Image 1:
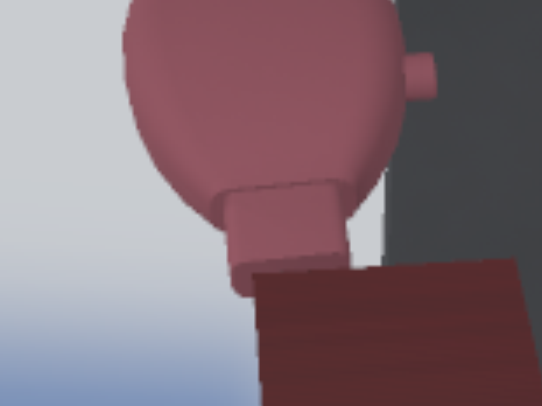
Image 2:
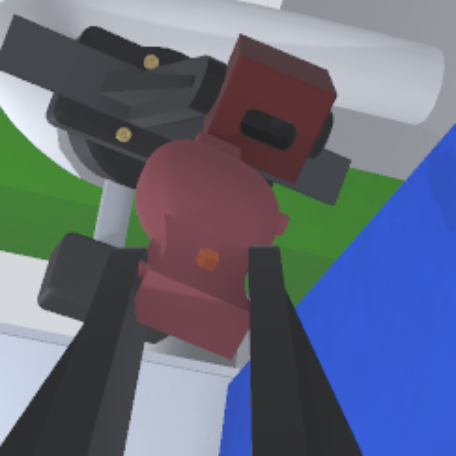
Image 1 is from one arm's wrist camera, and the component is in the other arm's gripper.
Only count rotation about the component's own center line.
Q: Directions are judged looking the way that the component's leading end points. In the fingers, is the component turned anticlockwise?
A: No
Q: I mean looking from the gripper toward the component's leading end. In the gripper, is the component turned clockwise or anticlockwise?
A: Clockwise
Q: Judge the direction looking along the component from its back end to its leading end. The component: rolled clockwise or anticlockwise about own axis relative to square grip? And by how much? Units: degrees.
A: 26.5 degrees clockwise
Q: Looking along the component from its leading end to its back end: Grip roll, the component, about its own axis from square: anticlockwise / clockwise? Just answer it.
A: Anticlockwise
